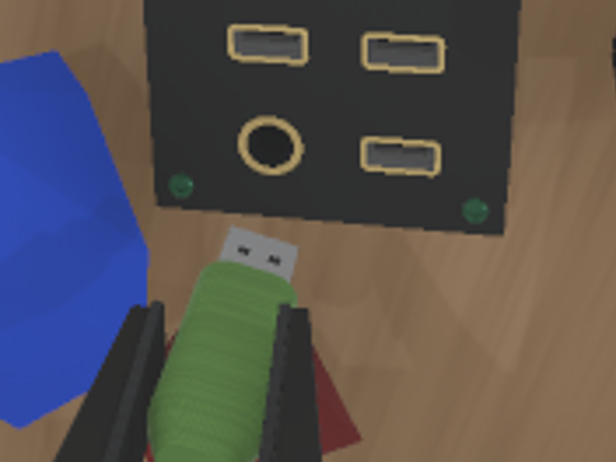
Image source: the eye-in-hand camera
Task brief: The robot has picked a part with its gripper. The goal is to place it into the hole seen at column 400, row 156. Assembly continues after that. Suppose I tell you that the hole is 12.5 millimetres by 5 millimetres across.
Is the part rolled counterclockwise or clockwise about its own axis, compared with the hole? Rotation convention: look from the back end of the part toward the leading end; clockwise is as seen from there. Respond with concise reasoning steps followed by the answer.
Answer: Across its leading end, its midline runs from [227, 235] to [296, 256]
Matched to the hole, that would run from [226, 243] to [297, 248]
So it's rolled about 16° clockwise
So: Clockwise
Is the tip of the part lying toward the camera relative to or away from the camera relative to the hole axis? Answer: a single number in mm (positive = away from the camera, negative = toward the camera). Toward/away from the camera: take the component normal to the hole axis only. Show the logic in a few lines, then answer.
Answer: Leading end at [261, 245], hole at [400, 156]
Gap along the axis ≈ 20.5 mm
Pushed straight in, it lands at [286, 182]
Its miss has a component of 59.1 px away from the camera
Scale that way ≈ 4.73 px/mm
Offset = 59.1 / 4.73 = 12.5 mm
So: 12.5
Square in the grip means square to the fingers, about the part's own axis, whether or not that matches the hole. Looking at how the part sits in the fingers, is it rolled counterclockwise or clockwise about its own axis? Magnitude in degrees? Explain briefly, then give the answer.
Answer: Across its leading end, its midline runs from [227, 235] to [296, 256]
Square in the fingers, that would run from [226, 243] to [297, 248]
So it's rolled about 16° clockwise
So: 16° clockwise
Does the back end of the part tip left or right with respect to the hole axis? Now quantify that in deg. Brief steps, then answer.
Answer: Leading end at [261, 245]
30 mm back along its center line: [223, 369]
If it were straight, that would be at [214, 365]
The difference has a component of 9.8 px right
At about 6.99 px/mm, that's 9.8 / 6.99 = 1.4 mm
Its back end leans asin(1.4 / 30) = 3° that way, so its leading end points left
So: 3° right
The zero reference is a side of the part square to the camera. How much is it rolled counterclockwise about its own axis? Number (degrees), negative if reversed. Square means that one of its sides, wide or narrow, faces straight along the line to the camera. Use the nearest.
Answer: -1
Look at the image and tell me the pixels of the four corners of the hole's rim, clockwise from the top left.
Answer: [366, 141], [435, 146], [434, 171], [365, 165]
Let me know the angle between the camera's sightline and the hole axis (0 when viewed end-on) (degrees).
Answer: 30
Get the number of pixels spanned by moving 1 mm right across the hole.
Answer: 5.5
